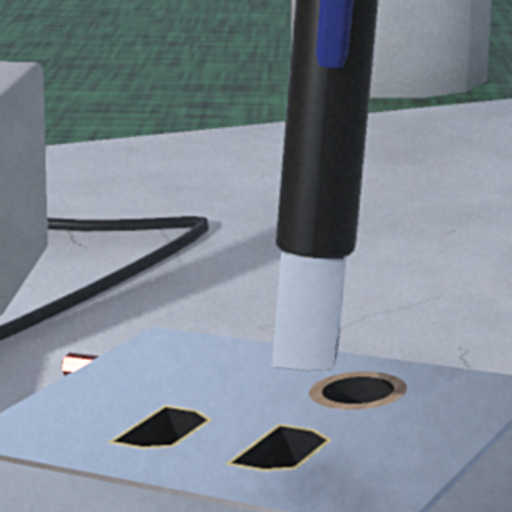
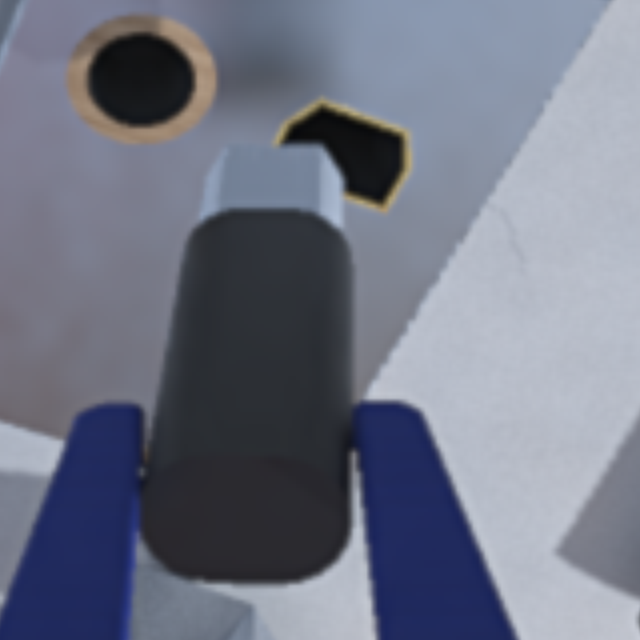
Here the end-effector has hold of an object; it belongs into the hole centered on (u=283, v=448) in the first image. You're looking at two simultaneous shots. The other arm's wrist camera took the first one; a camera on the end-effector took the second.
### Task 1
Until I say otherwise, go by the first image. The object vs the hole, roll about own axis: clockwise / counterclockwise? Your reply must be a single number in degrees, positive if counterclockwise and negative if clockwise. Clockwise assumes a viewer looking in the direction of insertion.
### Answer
+24
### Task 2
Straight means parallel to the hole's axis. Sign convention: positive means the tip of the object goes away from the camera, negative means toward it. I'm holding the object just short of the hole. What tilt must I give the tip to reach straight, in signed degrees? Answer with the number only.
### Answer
4
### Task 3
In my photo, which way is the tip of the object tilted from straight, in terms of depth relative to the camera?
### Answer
Toward the camera
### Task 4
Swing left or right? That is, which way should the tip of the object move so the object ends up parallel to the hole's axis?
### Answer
right
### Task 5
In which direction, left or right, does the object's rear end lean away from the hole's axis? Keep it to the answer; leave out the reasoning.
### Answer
right
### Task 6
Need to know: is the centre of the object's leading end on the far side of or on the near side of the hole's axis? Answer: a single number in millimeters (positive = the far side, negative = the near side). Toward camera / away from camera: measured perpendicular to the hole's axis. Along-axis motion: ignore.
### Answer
+7.7
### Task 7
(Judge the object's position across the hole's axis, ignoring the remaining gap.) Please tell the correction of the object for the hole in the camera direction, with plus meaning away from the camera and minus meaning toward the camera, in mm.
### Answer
-7.7 mm
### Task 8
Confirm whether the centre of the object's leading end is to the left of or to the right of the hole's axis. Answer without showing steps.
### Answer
right
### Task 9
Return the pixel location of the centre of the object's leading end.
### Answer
(306, 357)
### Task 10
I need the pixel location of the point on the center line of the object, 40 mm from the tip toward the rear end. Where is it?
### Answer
(329, 92)
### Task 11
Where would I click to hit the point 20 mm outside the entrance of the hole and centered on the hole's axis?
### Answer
(272, 319)
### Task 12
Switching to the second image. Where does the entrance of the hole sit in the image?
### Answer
(344, 153)
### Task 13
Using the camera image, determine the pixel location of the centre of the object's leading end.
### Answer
(274, 184)
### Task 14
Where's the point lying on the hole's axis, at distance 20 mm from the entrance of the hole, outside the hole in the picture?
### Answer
(361, 261)
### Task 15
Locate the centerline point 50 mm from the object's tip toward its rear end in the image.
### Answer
(250, 455)
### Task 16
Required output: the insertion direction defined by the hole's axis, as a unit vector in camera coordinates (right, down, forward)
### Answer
[-0.02, -0.59, 0.81]
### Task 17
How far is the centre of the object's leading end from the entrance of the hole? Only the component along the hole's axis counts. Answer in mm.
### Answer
10.9 mm
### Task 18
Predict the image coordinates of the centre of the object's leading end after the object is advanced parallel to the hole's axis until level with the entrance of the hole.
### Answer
(268, 128)
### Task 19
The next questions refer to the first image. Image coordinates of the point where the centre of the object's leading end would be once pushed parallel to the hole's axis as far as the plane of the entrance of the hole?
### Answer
(311, 425)
